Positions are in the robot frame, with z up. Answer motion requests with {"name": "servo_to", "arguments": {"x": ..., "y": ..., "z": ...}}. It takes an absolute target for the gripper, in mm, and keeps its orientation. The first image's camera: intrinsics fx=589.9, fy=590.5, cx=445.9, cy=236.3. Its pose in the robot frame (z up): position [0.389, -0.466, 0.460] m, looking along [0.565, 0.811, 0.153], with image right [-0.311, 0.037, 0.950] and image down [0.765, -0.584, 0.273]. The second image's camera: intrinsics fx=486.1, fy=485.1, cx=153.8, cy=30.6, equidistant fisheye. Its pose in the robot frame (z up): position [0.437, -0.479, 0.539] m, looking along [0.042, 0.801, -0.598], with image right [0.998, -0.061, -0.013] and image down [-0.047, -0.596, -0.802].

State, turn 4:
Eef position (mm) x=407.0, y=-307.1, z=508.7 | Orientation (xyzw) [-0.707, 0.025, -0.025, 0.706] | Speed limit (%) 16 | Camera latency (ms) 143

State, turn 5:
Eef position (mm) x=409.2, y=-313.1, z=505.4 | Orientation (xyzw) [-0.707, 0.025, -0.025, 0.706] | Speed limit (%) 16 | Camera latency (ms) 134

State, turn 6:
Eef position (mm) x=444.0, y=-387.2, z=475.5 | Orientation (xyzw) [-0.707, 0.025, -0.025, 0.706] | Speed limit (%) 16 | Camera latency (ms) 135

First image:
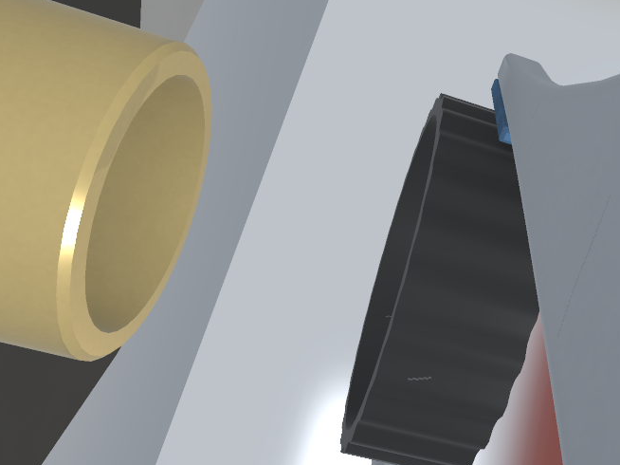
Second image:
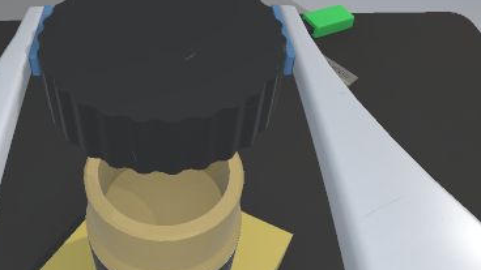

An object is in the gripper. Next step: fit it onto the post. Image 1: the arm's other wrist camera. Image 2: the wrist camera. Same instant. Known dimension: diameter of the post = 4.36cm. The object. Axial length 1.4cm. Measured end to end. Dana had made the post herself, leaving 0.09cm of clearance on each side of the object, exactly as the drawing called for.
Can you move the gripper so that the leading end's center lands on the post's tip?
{"name": "servo_to", "arguments": {"x": 444.5, "y": -386.7, "z": 442.6}}
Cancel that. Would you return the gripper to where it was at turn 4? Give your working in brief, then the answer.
Now at x=444.0, y=-387.2, z=475.5
Move by x=-37.0, y=80.1, z=33.2
x: 444.0 - 37.0 = 407.0
y: -387.2 + 80.1 = -307.1
z: 475.5 + 33.2 = 508.7
Final answer: {"name": "servo_to", "arguments": {"x": 407.0, "y": -307.1, "z": 508.7}}
